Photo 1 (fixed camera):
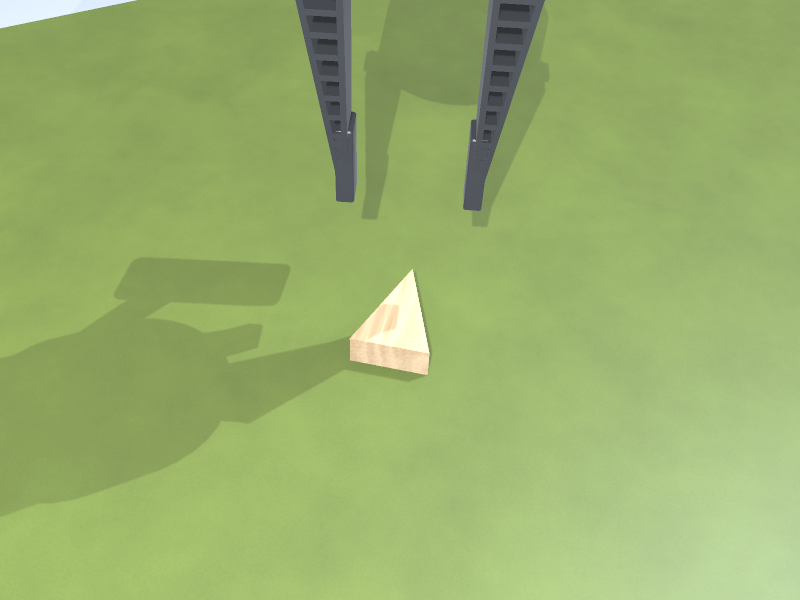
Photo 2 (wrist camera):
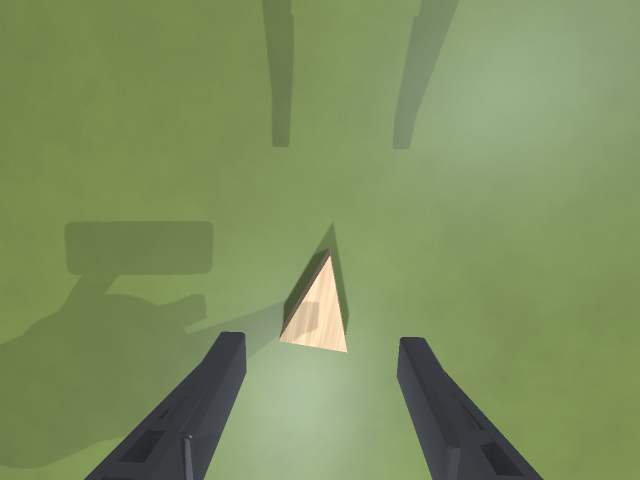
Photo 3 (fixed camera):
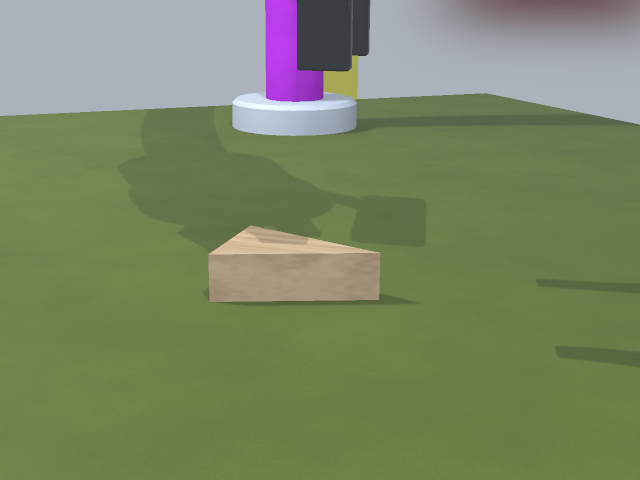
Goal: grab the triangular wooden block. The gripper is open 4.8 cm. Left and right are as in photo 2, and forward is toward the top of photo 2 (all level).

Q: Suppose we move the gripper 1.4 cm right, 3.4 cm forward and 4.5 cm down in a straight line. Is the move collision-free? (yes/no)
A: yes
